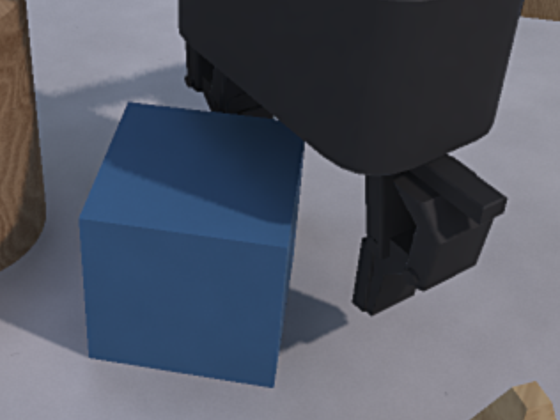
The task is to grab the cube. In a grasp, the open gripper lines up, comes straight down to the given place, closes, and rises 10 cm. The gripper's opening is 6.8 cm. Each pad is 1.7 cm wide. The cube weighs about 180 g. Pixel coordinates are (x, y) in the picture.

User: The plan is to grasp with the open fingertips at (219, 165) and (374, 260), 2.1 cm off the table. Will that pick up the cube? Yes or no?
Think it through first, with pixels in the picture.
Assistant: Way in: clear.
The fingers overlap it by 3.7 cm from their tips.
They meet a corner or a slope.
That's too steep for friction to hold.
Answer: No
